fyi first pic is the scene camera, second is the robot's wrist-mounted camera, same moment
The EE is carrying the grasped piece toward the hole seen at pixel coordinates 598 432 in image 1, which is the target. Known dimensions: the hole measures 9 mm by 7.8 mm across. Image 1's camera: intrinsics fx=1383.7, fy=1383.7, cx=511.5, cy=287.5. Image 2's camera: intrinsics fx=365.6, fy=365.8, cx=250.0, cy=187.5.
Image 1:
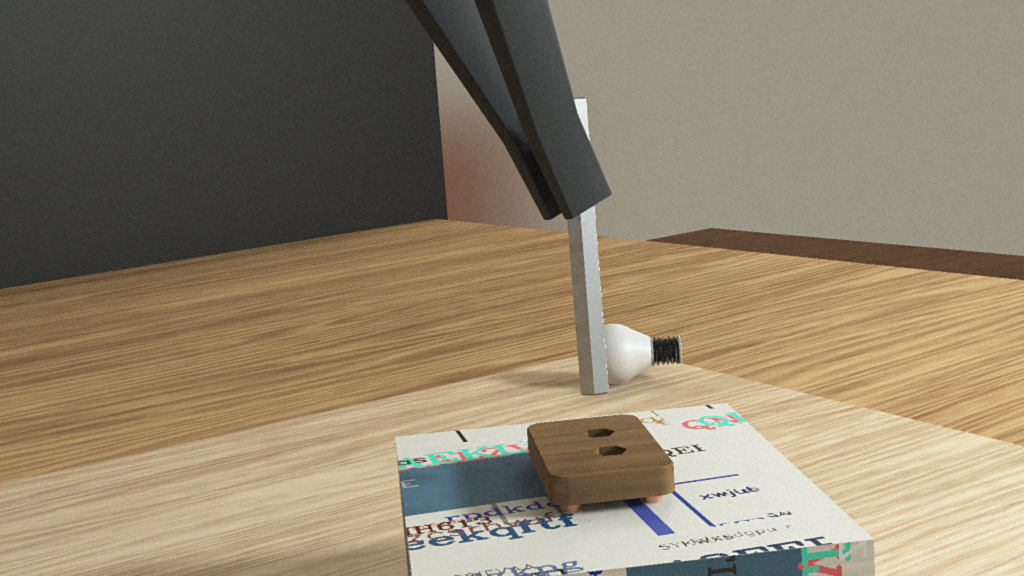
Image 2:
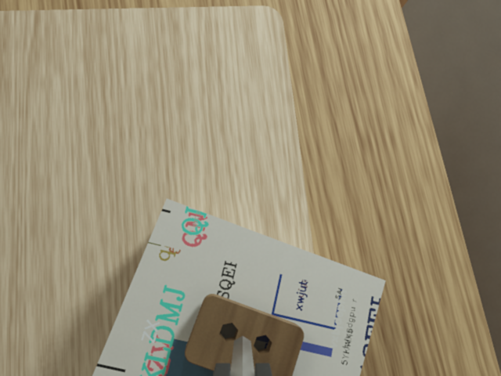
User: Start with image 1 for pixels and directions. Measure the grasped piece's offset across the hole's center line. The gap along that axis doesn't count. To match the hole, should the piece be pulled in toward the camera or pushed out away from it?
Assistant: Pushed out
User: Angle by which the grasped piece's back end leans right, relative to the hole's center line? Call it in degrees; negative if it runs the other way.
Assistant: -1
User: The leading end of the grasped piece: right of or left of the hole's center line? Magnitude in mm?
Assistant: Left, 0.3 mm
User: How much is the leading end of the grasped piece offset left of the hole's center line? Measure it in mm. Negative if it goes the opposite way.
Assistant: 0.3
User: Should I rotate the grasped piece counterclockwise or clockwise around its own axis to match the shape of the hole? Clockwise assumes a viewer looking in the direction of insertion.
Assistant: Clockwise
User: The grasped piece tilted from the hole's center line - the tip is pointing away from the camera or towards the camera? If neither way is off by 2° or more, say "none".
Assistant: Towards
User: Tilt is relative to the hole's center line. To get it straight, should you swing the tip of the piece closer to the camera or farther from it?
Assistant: farther
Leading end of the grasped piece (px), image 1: (594, 393)
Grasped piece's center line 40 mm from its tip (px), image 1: (582, 239)
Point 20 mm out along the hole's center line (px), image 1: (593, 359)
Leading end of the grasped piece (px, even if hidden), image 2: (242, 345)
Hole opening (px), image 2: (228, 332)
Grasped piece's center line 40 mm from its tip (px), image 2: (242, 371)
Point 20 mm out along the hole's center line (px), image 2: (231, 342)
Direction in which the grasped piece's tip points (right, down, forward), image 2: [-0.02, 0.21, 0.98]
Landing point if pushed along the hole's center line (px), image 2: (239, 339)
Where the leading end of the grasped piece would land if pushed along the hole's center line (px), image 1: (597, 439)
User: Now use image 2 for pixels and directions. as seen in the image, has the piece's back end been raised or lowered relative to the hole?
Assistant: it's been raised.
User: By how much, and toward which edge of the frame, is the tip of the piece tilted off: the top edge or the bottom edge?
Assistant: 2° toward the bottom edge
